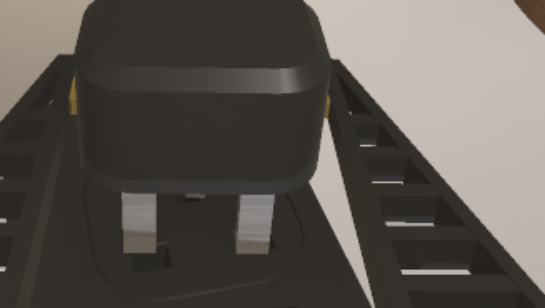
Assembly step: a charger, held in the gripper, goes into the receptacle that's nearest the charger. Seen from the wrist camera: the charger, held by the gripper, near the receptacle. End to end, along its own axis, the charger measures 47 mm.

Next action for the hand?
Tilt the charger's rear end 4.3° right and 3.5° closer to the camera, pivoting on its tip. Roll it 14.7° counterclockwise, as seen from its rear end. Shift the charger 0.7 mm left and 1.7 mm farther from the camera. Then slide it straight in.
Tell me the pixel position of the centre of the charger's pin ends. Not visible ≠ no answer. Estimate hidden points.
[195, 211]
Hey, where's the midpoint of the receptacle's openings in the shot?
[192, 211]
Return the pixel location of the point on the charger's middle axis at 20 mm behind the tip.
[198, 137]
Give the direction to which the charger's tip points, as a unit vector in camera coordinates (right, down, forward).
[-0.03, 0.87, 0.49]
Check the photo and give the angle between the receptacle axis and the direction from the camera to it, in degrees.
40.4
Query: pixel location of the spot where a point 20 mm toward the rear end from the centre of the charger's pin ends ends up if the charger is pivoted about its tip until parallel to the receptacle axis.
[205, 143]
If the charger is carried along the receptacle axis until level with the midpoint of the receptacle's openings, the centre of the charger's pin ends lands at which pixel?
[194, 218]
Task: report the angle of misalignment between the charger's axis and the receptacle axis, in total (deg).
5.6
